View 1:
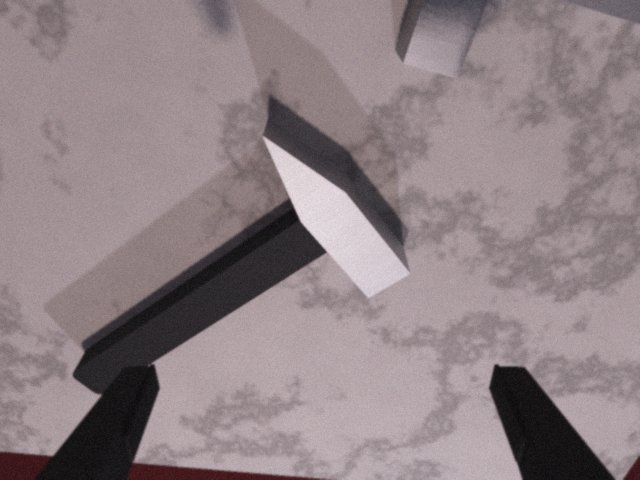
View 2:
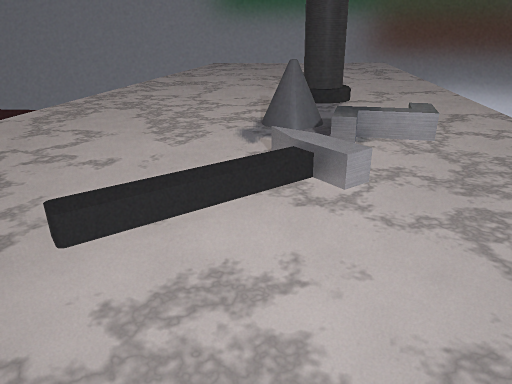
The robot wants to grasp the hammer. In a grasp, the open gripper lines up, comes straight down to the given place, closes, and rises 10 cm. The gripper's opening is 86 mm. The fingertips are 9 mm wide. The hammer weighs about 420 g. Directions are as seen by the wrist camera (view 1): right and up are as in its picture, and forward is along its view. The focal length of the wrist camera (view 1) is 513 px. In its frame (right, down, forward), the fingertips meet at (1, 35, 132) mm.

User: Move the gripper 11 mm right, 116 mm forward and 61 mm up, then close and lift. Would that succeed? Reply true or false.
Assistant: true

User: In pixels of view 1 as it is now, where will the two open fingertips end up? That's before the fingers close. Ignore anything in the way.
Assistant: (255, 187) and (433, 187)

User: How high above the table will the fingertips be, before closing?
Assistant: 7 mm
